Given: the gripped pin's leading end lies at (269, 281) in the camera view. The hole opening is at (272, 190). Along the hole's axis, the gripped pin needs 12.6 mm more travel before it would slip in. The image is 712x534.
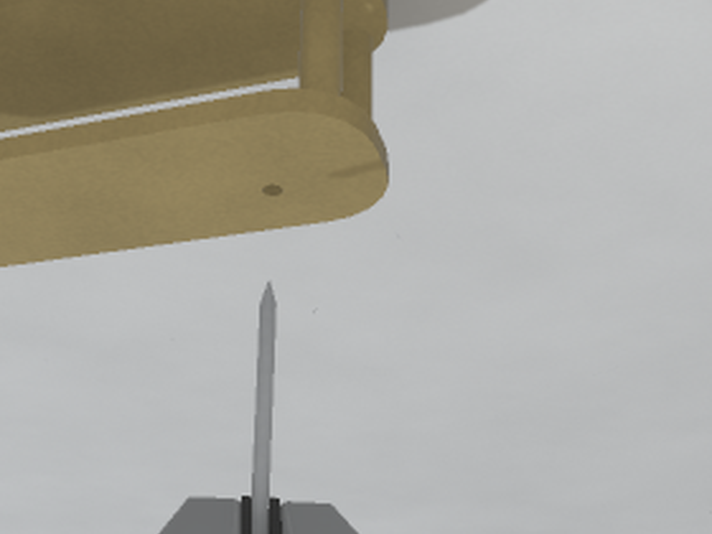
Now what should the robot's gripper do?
It's lined up and straight, so guide it straight in.
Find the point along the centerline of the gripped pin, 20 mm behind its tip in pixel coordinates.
(262, 439)
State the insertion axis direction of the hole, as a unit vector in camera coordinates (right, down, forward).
[0.05, -0.93, 0.37]
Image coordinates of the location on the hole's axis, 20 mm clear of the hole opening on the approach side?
(266, 337)
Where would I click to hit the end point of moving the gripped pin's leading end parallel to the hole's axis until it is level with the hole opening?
(272, 190)
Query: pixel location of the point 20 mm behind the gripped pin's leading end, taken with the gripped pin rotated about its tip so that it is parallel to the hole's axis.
(262, 439)
